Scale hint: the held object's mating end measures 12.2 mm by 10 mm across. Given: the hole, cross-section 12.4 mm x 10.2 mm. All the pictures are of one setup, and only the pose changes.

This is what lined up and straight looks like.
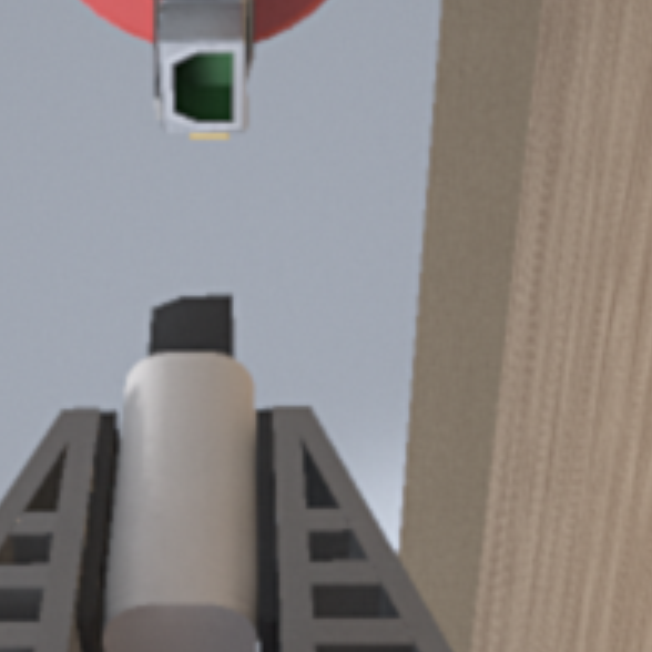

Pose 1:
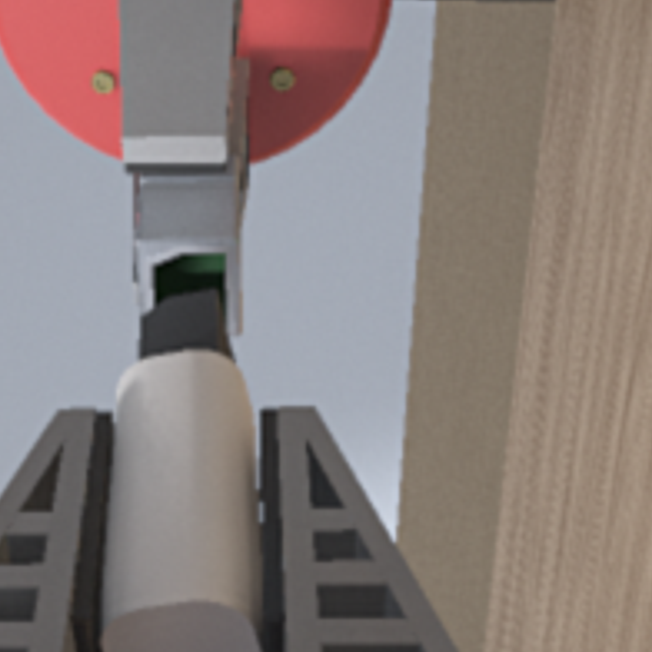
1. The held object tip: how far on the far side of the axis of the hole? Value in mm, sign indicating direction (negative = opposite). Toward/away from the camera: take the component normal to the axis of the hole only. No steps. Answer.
-4.9
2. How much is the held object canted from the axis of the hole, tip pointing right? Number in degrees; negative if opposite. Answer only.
-1
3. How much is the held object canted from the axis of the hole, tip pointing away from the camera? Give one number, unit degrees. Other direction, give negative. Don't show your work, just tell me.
0
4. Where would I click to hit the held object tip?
(187, 334)
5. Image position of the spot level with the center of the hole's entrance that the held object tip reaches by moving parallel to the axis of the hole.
(190, 261)

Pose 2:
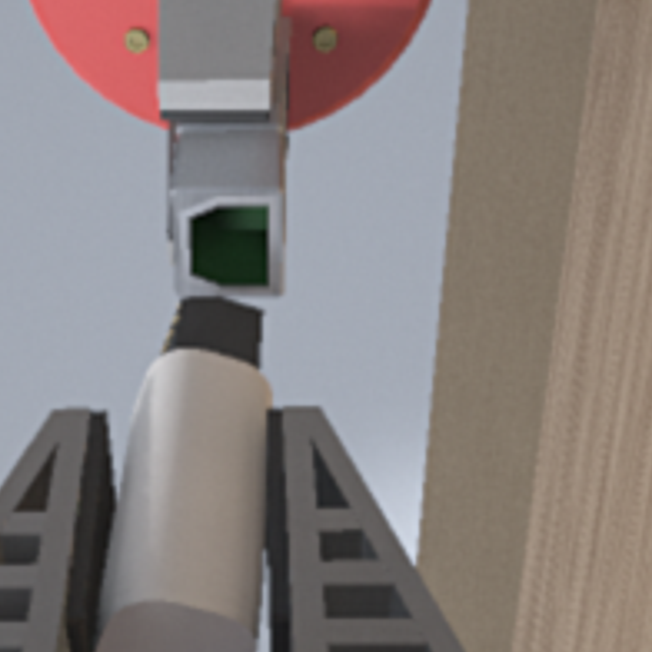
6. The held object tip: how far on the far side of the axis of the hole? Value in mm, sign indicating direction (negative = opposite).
6.5
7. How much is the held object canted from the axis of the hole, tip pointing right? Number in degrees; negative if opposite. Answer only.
2
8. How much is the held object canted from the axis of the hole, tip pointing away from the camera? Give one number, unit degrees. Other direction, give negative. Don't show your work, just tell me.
0
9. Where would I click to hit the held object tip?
(210, 334)
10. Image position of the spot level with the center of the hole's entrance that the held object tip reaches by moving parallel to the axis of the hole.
(212, 288)

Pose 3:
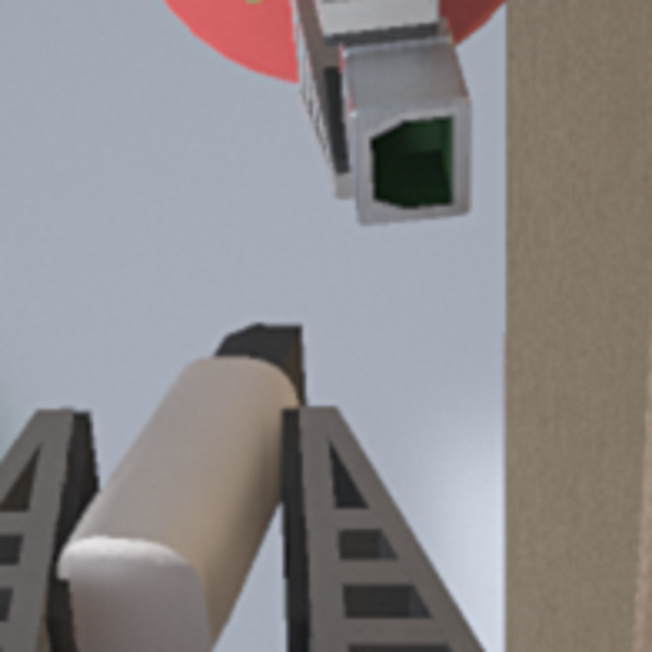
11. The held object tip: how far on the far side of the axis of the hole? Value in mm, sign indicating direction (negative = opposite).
18.0
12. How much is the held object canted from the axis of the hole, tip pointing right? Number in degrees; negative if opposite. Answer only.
14
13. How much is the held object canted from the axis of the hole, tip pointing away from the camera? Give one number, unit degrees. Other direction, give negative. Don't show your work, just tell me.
14
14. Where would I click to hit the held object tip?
(266, 366)
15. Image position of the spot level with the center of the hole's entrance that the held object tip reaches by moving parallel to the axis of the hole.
(264, 303)

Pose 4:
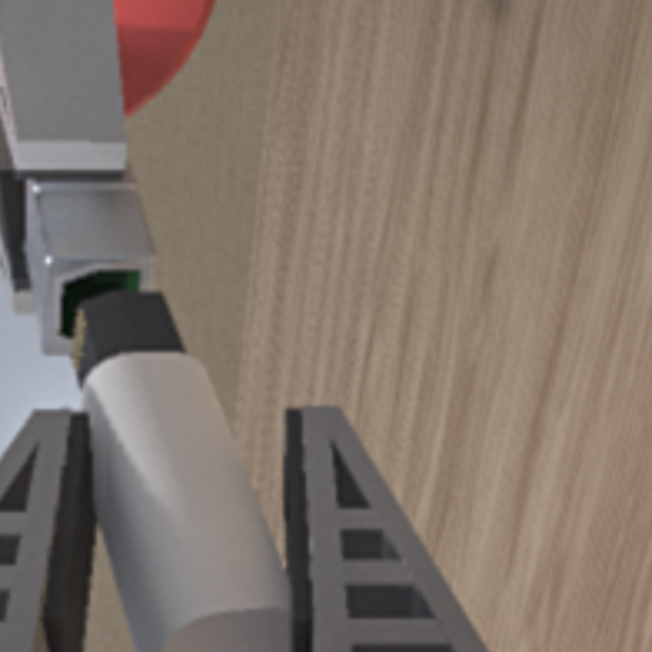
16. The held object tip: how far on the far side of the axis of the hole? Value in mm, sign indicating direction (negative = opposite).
-3.5
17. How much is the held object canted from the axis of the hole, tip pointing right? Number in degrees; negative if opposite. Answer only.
-4
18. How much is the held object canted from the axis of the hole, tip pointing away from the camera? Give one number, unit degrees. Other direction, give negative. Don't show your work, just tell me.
-1
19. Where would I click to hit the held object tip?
(114, 329)
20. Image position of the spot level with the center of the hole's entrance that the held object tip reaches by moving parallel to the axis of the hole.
(104, 285)

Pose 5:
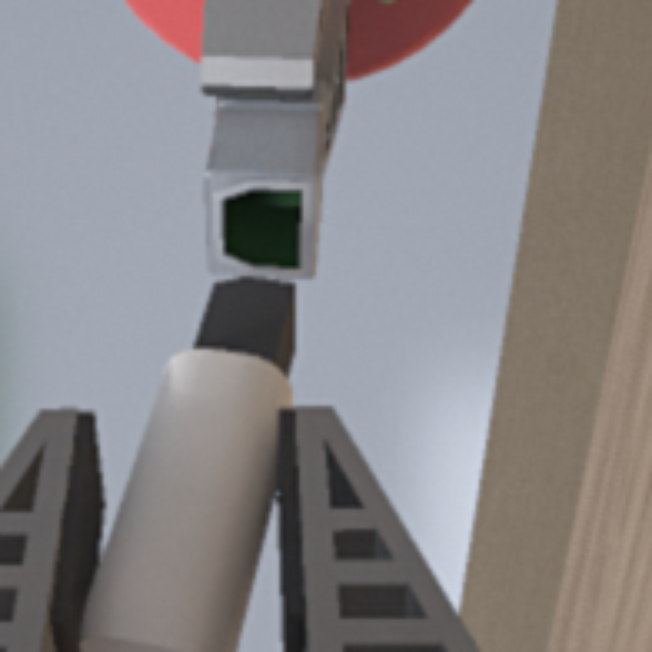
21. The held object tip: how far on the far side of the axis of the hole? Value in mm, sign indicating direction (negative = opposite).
2.5
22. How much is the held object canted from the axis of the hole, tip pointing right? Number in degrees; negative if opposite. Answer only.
7
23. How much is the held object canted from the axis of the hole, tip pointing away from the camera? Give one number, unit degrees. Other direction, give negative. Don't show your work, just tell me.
-7
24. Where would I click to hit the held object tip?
(255, 311)
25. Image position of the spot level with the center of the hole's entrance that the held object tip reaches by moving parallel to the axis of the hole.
(264, 245)

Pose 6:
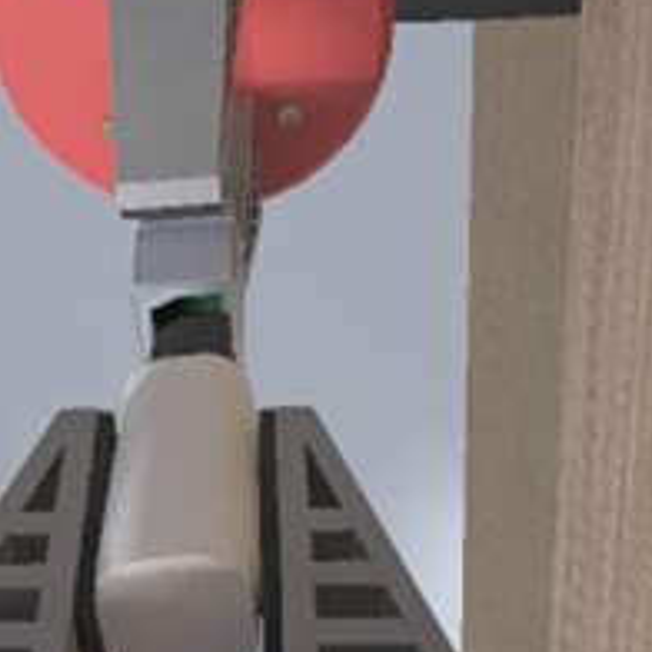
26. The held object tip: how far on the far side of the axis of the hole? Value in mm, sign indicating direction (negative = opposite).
-5.6
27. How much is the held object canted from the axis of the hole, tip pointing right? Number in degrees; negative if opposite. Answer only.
1
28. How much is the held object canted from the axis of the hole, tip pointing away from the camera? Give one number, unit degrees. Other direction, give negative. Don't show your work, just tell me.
8
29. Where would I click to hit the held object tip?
(196, 358)
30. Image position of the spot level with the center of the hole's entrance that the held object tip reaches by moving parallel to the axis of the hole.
(198, 298)
